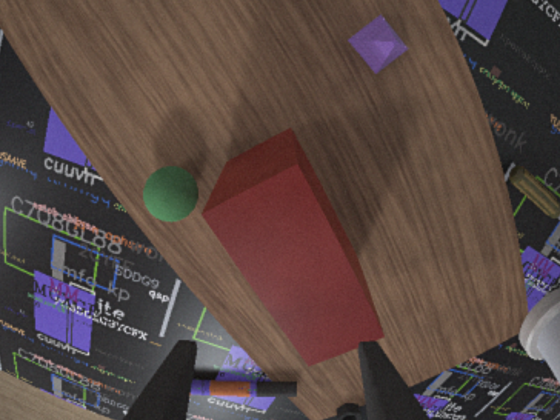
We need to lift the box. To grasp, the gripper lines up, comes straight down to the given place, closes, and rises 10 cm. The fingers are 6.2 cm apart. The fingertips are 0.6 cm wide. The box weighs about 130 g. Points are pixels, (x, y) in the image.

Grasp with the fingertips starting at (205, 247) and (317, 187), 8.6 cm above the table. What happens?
It's held firmly, and lifts cleanly.
